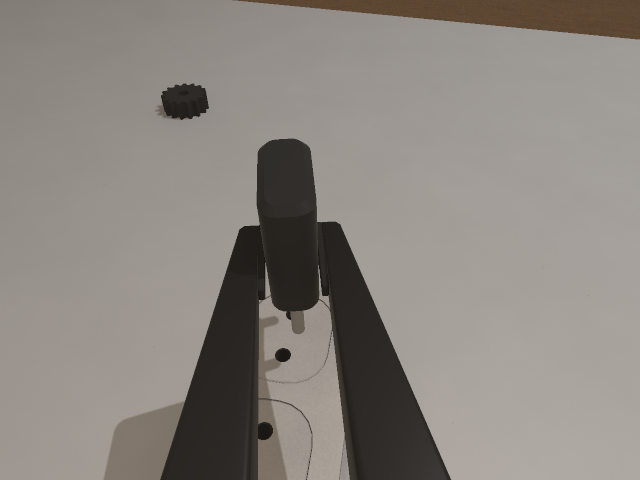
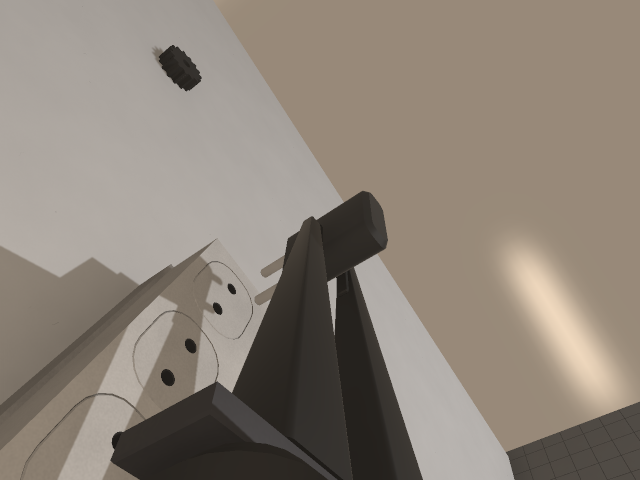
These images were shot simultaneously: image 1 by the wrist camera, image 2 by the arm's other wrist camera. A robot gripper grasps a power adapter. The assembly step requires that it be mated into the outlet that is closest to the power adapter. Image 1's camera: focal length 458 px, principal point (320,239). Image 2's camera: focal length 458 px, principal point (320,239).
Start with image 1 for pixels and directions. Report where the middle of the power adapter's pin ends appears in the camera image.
(297,307)
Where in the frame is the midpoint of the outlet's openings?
(288,333)
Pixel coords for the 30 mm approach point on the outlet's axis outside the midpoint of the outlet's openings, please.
(284,283)
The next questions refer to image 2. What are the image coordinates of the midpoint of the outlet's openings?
(225,298)
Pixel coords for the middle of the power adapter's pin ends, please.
(260,287)
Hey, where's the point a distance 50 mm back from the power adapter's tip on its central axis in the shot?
(352,230)
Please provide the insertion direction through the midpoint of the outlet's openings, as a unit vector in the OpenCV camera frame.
[-0.81, 0.50, 0.31]
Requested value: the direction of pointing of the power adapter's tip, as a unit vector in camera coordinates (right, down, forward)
[-0.80, 0.49, 0.35]
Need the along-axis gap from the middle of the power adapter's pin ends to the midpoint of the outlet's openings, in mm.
17.5 mm
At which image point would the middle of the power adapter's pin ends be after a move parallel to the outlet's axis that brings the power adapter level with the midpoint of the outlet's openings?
(230,304)
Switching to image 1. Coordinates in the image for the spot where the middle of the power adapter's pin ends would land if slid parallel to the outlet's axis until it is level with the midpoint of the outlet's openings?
(298,334)
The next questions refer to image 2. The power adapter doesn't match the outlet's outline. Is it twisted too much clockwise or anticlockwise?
anticlockwise
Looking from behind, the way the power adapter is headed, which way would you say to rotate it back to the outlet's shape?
Clockwise.
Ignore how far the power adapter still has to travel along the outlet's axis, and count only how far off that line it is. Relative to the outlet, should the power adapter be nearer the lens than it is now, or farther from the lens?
Nearer
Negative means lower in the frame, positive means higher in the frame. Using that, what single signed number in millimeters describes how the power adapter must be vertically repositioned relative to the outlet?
+3.9 mm
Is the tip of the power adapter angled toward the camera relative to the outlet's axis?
no
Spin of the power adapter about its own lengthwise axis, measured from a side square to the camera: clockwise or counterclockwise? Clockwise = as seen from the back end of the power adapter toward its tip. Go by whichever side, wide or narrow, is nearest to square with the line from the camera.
counterclockwise
